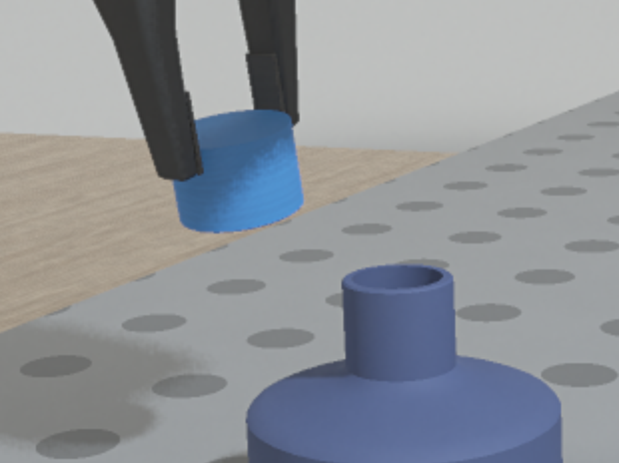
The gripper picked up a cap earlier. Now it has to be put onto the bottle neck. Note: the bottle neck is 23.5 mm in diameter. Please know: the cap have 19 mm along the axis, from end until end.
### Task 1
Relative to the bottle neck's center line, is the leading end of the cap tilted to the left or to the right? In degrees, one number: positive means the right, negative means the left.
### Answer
6
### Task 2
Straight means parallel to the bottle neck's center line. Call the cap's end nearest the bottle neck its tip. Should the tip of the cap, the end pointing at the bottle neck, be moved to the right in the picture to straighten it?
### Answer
No
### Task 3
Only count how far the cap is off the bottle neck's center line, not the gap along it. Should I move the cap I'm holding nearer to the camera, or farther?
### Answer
I should move it nearer.
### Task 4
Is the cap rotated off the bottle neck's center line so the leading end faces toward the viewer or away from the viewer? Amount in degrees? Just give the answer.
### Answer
away, 7°
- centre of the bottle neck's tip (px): (397, 277)
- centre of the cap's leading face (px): (242, 210)
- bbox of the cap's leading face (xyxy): [180, 188, 303, 233]
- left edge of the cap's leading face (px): (180, 219)
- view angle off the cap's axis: 71°
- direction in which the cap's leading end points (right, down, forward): [0.14, 0.95, 0.28]
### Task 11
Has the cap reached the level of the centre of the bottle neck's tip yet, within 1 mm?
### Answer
no
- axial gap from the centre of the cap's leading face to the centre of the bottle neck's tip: 10.5 mm
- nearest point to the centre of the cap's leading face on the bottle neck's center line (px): (395, 228)
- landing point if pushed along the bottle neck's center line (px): (244, 255)
